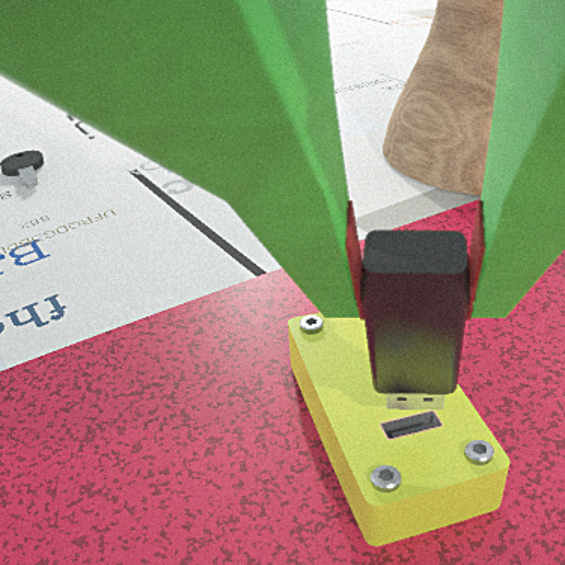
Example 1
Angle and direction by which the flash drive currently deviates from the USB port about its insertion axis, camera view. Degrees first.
23° clockwise
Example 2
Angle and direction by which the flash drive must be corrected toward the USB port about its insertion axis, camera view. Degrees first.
23° counterclockwise
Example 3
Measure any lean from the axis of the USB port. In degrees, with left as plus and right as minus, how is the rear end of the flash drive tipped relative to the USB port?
+2°
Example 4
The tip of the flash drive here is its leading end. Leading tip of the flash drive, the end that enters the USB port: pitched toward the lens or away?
Away
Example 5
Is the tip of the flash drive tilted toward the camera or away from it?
away
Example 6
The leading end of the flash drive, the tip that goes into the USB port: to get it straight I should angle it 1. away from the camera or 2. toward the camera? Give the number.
2
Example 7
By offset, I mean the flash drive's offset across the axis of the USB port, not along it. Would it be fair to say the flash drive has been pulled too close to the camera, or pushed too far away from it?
pulled
